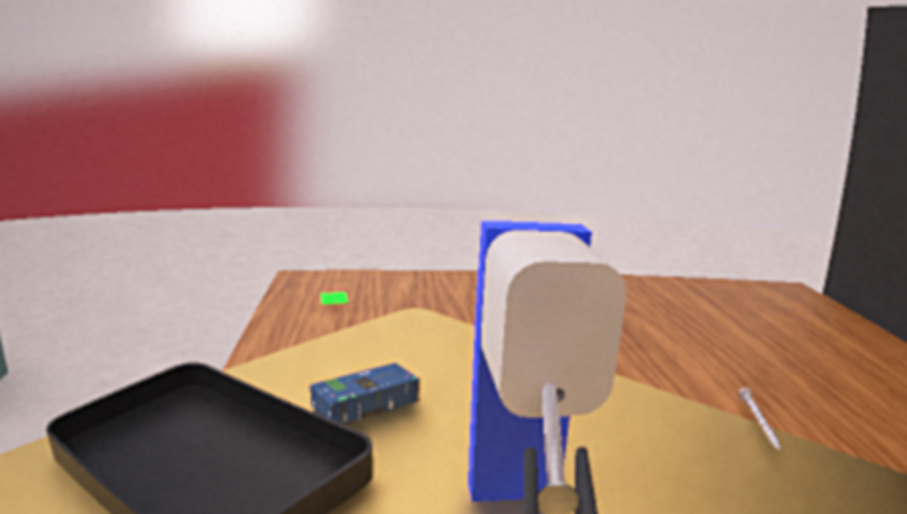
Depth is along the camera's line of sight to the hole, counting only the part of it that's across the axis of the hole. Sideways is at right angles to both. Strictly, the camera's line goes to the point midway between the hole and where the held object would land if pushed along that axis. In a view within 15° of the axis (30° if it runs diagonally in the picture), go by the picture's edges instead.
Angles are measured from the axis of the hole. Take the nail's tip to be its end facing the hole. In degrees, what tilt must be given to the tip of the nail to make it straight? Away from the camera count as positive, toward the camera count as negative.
-7°
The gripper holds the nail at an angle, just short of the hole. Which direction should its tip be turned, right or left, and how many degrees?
Left, 10 degrees
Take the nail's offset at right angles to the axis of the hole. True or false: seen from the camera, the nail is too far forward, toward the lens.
True
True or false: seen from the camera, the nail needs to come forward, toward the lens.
False
